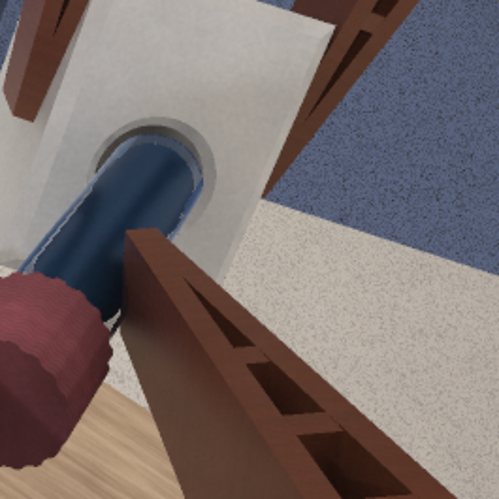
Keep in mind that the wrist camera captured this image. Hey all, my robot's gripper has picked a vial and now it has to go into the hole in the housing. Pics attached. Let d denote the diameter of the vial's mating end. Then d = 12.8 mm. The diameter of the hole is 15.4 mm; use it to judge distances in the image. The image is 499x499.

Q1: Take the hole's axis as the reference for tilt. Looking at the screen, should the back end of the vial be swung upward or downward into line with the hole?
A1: upward

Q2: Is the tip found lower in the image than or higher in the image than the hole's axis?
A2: Higher

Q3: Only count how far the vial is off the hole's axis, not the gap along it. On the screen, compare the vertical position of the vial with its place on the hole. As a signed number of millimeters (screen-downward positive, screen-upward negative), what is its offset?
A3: -3 mm

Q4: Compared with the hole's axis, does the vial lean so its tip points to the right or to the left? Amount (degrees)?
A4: 31 deg right
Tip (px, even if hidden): (156, 176)
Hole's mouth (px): (151, 181)
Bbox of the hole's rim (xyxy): [96, 127, 206, 233]
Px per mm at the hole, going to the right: 7.1
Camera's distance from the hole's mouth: 16.5 cm
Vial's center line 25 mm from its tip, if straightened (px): (220, 226)
